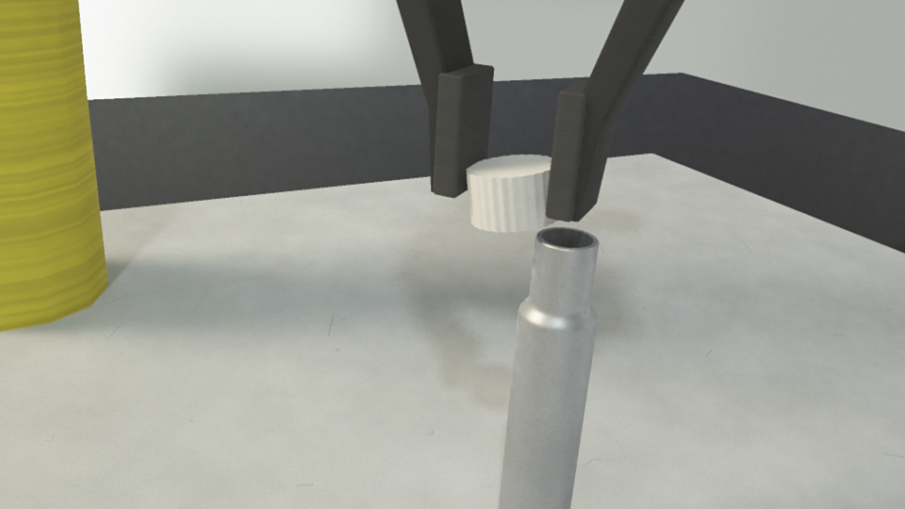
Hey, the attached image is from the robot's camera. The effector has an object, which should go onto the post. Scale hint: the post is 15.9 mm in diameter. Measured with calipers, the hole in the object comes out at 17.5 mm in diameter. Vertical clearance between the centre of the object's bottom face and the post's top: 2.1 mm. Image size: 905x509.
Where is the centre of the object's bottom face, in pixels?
(516, 217)

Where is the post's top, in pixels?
(567, 238)

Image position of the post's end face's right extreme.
(599, 241)

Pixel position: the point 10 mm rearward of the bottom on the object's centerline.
(513, 180)

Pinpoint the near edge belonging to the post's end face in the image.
(567, 249)

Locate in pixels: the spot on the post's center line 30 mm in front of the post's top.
(582, 120)

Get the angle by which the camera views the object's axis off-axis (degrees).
72°

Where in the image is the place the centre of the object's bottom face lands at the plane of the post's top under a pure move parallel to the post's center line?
(515, 225)

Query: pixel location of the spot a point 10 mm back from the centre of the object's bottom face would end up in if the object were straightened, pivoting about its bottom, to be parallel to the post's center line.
(519, 180)

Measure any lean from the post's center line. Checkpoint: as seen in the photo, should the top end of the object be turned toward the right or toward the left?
right

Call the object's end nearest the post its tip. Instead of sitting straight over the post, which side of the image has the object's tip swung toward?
Right

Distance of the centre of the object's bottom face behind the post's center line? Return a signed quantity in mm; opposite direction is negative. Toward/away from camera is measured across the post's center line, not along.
5

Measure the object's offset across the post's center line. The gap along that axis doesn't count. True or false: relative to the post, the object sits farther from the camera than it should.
True

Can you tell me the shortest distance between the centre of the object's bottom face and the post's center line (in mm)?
14 mm
